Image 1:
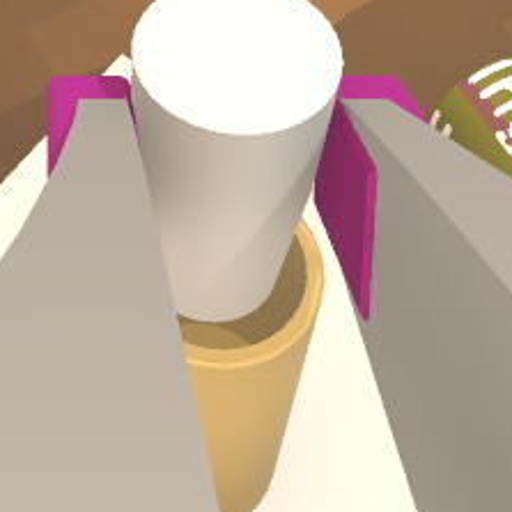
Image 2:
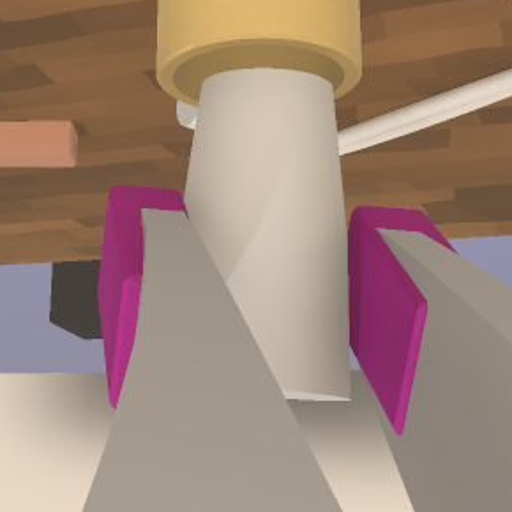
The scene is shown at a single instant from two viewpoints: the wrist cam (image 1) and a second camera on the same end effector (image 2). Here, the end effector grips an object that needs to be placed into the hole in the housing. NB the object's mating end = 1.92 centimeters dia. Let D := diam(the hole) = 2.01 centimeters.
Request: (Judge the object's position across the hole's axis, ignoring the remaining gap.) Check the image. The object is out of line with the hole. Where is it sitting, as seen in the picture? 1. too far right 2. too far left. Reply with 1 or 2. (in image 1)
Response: 2

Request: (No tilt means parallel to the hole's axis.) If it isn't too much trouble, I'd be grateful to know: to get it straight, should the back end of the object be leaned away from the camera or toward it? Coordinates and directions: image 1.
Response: Toward

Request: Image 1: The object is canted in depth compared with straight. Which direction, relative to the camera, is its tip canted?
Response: Toward the camera

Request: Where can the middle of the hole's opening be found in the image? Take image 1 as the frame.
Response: (218, 267)

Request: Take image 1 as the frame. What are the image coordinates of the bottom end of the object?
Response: (209, 263)

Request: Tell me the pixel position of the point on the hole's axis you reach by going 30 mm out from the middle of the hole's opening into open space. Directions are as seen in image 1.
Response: (239, 125)

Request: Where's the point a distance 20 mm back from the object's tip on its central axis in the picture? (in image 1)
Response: (223, 154)

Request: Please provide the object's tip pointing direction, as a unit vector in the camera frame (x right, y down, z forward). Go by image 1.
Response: [0.00, 0.69, 0.73]

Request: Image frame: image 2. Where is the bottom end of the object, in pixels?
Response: (266, 87)

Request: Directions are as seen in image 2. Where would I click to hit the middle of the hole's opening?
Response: (257, 79)

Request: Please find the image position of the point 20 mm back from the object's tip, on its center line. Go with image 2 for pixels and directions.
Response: (261, 251)

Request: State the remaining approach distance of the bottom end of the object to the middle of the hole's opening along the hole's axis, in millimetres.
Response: 1.0 mm

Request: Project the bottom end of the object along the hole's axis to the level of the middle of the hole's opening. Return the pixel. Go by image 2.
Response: (266, 79)

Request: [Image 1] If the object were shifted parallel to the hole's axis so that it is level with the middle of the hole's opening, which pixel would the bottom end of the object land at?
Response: (208, 267)

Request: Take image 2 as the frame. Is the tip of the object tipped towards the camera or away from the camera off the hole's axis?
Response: towards
